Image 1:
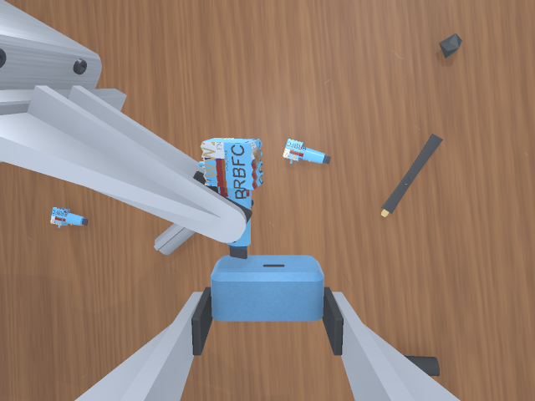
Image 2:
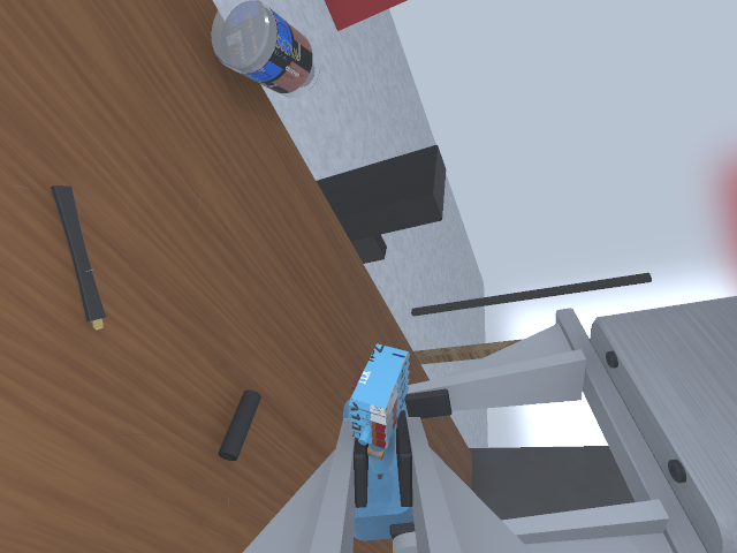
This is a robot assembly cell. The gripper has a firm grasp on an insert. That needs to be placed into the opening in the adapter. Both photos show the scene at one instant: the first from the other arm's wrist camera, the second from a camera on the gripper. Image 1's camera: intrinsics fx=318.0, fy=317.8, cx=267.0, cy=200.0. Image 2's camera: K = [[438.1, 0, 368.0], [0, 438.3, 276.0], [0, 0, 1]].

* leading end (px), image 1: [238, 257]
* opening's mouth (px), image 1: [273, 265]
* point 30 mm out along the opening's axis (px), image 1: [274, 177]
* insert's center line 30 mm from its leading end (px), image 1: [233, 169]
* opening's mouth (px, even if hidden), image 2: [380, 436]
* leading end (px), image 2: [383, 468]
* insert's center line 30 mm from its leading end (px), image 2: [381, 399]
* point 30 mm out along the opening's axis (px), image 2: [360, 367]
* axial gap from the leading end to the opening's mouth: 3.4 mm
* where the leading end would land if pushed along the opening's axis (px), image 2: [385, 475]
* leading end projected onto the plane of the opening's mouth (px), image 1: [238, 266]
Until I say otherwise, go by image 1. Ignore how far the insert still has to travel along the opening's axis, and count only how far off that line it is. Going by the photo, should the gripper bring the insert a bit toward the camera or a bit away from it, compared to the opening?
A bit away from the camera, 0.6 mm.
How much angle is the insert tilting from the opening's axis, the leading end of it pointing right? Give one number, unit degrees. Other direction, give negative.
2
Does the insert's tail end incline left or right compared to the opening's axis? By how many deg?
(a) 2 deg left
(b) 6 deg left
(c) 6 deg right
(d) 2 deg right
a
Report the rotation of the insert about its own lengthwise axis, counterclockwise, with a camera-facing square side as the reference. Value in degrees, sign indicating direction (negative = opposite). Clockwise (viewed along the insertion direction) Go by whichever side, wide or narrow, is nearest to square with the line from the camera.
-27
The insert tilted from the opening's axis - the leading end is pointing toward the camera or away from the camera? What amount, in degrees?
away, 9 deg
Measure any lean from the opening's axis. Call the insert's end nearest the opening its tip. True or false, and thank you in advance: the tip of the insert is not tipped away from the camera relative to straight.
False
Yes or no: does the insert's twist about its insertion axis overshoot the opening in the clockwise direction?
Yes
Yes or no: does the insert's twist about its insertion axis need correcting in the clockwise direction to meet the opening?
No
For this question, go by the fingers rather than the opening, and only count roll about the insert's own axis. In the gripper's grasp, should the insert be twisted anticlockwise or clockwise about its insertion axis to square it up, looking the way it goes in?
Anticlockwise
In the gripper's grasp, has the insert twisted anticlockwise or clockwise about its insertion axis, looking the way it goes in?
Clockwise
